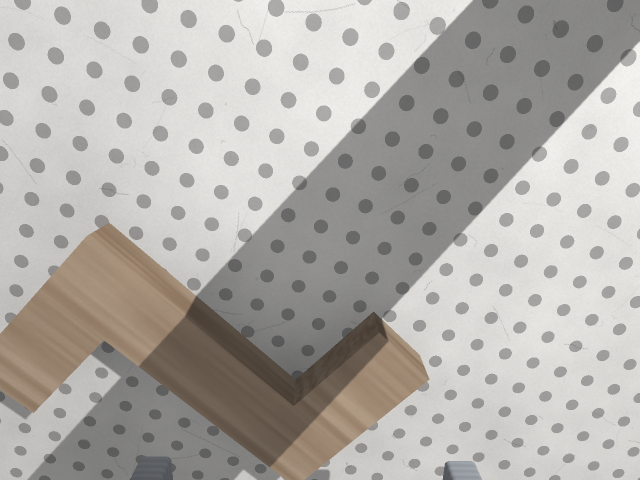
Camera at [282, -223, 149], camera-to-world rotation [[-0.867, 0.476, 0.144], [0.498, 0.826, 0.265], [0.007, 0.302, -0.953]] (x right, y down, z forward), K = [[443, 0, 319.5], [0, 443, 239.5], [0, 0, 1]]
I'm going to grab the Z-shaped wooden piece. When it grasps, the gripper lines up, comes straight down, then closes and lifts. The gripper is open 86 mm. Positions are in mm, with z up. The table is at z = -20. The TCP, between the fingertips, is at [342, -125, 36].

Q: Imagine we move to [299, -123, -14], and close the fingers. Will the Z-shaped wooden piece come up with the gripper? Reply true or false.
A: false
